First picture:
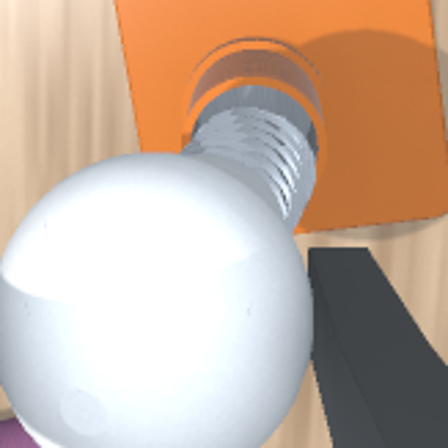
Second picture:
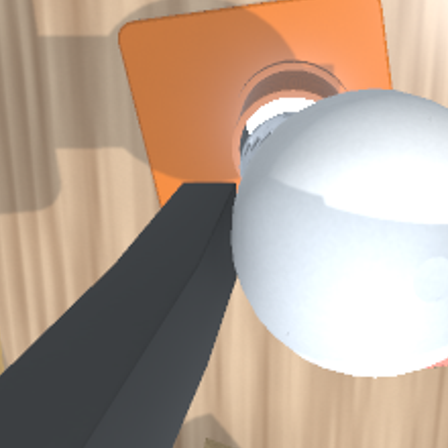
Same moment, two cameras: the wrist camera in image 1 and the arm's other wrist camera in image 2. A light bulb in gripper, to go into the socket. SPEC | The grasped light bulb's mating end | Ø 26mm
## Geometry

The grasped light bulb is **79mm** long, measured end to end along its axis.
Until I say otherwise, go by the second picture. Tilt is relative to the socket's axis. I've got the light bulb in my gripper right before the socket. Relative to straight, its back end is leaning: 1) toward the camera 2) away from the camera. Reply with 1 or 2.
1
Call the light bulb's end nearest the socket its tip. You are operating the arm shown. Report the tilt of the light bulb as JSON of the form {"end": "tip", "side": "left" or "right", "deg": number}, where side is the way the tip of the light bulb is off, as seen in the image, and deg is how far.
{"end": "tip", "side": "left", "deg": 15}
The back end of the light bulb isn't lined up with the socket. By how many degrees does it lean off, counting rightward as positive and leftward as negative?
+15°
